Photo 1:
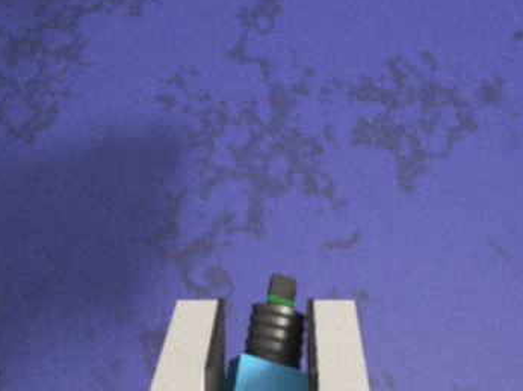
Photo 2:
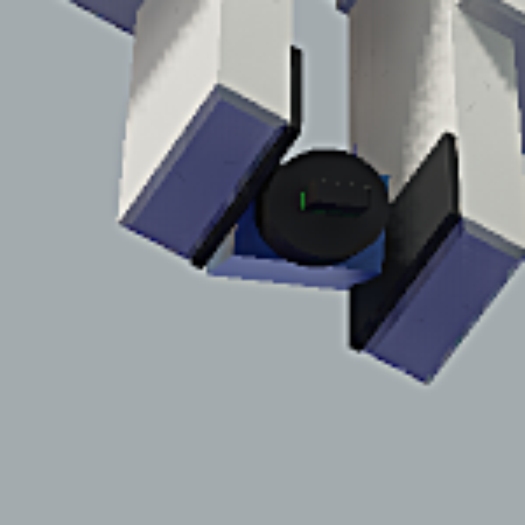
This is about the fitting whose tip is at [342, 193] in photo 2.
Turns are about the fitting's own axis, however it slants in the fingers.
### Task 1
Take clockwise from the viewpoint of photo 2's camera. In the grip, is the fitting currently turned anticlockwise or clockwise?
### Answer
anticlockwise
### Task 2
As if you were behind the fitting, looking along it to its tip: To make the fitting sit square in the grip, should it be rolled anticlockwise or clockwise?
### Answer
anticlockwise
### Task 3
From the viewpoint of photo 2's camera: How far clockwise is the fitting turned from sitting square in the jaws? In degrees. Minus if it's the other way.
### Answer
-20
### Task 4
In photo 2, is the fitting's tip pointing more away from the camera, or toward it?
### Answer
toward
